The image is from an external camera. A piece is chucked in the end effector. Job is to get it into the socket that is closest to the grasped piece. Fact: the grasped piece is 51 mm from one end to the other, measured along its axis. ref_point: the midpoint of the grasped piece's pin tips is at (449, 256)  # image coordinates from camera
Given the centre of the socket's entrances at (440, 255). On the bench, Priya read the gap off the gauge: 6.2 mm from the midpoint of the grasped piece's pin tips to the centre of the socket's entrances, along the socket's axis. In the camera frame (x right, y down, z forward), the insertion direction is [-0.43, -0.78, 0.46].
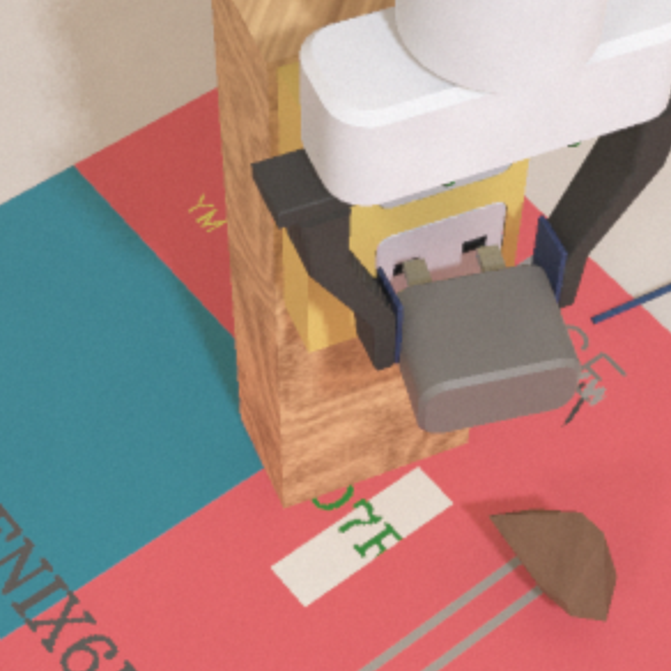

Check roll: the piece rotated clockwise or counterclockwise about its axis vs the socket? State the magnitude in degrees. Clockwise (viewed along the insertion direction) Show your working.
Across its leading end, its midline runs from (402, 264) to (496, 247)
Matched to the socket, that would run from (402, 264) to (496, 247)
So it's rolled about 0°
=> 0°

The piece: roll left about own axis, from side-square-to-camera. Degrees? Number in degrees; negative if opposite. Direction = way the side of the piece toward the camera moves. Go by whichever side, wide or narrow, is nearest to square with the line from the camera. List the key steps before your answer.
Across its leading end, its midline runs from (402, 264) to (496, 247)
Square to the camera, that would run from (403, 272) to (496, 239)
So it's rolled about 15° right
=> -15

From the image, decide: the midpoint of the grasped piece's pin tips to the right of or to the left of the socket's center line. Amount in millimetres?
right, 2.4 mm

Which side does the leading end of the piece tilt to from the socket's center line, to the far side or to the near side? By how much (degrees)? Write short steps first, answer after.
If it were straight, the piece would be seen about 57° from end-on
It's seen about 54° from end-on
Its tail end leans 57 - 54 = 3° to the near side, so its leading end points to the far side
=> far side, 3°

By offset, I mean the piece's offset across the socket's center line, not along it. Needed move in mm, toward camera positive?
-6.9 mm

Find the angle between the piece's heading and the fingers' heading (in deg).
90°

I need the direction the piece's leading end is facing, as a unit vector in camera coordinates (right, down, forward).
[-0.28, -0.82, 0.50]

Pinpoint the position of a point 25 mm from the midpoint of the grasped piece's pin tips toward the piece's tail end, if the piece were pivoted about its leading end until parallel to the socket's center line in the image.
(486, 321)

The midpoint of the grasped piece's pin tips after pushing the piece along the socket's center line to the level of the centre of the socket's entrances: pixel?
(440, 240)
